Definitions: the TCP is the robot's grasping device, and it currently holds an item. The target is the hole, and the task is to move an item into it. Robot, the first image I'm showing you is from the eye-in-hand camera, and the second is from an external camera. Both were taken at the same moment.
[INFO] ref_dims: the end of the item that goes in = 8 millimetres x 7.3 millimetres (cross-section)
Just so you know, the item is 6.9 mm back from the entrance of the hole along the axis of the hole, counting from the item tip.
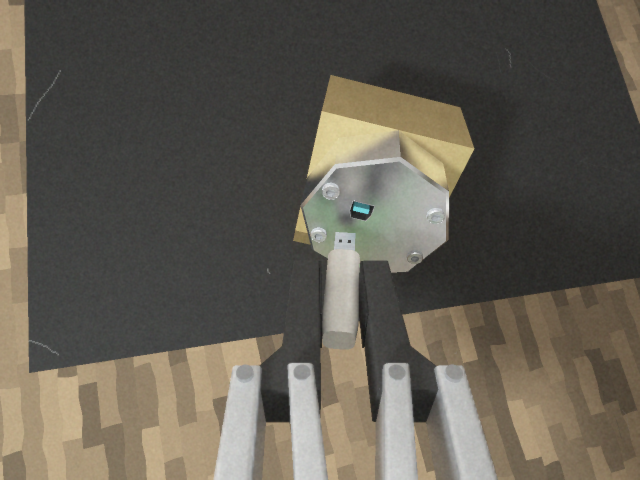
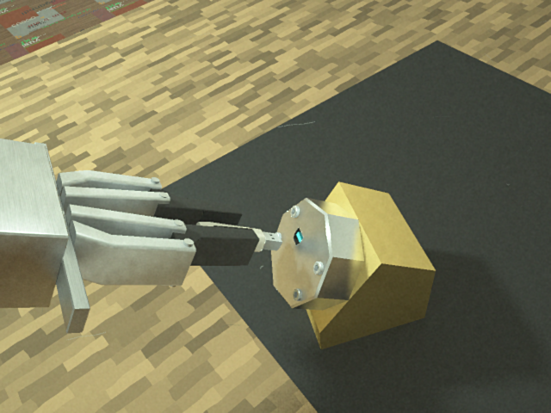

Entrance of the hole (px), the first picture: (361, 211)
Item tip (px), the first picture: (345, 239)
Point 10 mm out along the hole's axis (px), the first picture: (360, 226)
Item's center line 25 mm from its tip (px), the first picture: (342, 283)
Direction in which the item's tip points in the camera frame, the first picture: [0.09, -0.66, 0.74]
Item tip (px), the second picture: (277, 242)
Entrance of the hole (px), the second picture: (297, 237)
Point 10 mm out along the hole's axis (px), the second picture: (283, 234)
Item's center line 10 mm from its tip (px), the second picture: (263, 241)
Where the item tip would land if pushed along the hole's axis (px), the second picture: (287, 244)
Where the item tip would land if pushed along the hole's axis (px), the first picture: (346, 228)

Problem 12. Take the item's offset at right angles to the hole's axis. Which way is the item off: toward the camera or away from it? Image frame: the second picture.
Away from the camera, 9.8 mm.

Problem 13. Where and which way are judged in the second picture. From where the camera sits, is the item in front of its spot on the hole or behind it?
behind

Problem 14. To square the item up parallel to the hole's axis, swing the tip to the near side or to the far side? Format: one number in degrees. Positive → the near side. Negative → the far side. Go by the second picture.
1

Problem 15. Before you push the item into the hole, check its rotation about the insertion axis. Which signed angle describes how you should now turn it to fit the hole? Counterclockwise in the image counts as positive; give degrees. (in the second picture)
-11°

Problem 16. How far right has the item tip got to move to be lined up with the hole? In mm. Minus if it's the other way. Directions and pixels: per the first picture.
5.6

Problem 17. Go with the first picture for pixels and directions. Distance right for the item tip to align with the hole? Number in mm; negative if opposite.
5.6
